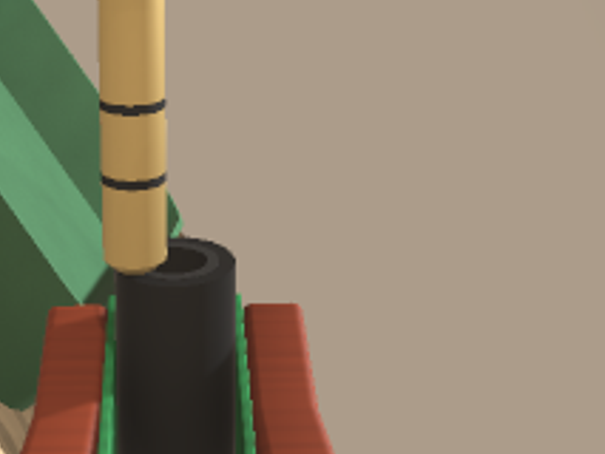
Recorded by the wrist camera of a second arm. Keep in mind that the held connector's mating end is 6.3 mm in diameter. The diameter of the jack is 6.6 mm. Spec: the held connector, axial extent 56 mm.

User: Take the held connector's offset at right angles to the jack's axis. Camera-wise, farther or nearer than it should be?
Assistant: Nearer

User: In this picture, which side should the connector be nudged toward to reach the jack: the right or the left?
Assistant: It should be nudged toward the right.

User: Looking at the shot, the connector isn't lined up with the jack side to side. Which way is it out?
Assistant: Left
